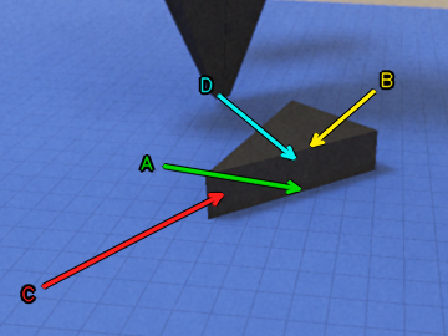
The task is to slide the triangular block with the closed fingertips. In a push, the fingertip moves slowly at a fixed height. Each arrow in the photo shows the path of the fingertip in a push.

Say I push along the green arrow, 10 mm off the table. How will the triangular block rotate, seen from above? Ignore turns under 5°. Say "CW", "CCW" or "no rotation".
CCW

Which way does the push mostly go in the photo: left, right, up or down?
right

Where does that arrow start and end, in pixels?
From [164, 166] to [298, 188]
